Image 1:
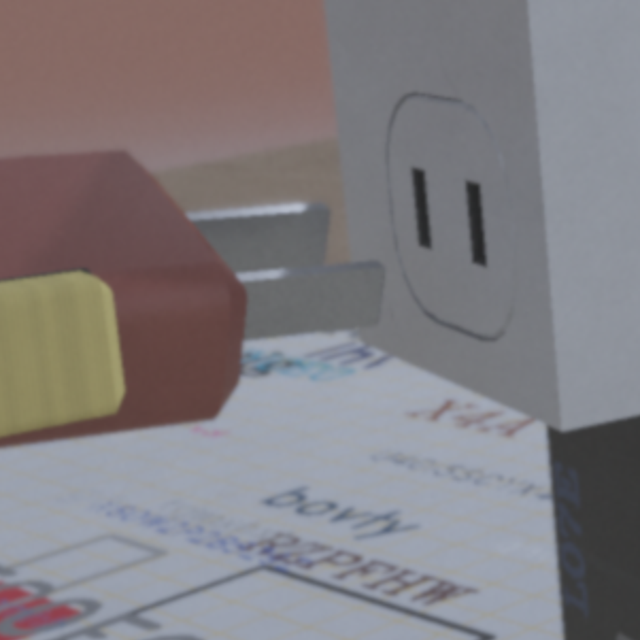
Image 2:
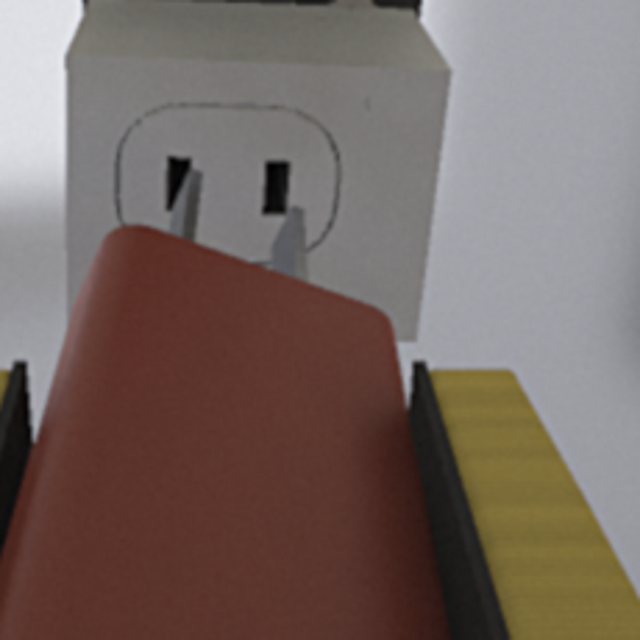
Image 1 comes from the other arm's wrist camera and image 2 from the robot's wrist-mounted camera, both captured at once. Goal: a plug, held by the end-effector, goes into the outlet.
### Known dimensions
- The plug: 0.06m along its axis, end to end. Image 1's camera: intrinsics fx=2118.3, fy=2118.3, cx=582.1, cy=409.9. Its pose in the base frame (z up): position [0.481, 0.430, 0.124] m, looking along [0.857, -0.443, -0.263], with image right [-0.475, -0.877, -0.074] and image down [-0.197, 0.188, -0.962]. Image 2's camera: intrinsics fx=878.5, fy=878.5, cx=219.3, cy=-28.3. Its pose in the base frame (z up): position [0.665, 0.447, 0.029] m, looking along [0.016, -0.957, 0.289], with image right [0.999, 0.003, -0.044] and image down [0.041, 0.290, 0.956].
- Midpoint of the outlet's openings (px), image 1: [448, 215]
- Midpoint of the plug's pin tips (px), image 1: [352, 262]
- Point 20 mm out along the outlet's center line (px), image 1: [255, 247]
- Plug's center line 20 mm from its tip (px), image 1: [155, 281]
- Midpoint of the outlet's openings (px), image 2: [227, 186]
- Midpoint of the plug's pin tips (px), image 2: [238, 207]
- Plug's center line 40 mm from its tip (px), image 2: [221, 529]
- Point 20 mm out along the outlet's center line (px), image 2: [229, 283]
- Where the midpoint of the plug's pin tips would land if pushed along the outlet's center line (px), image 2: [236, 164]
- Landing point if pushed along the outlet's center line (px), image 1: [447, 246]

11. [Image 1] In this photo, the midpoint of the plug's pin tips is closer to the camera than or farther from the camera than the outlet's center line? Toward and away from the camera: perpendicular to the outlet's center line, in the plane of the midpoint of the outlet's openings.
Farther

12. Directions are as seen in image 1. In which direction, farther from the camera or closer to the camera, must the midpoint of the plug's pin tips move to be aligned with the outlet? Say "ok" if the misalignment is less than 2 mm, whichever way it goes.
ok

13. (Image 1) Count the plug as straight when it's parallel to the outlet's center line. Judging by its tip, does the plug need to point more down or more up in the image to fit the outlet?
up

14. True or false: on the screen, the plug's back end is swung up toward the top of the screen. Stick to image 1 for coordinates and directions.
True

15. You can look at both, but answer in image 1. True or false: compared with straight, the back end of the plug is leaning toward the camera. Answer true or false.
true

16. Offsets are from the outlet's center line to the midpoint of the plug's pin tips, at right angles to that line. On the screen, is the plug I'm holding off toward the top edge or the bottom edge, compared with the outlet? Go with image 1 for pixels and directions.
bottom

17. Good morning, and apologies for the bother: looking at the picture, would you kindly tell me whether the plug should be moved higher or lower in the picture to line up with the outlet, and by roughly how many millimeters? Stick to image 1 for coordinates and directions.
Higher, by 3.0 mm

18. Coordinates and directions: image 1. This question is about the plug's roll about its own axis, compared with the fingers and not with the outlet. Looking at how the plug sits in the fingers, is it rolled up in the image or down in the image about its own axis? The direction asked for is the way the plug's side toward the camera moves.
Down

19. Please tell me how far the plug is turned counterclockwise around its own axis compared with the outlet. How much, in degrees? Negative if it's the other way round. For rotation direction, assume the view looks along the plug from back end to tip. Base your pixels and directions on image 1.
-19

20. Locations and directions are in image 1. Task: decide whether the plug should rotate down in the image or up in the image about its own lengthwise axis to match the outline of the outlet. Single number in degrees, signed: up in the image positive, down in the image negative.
19
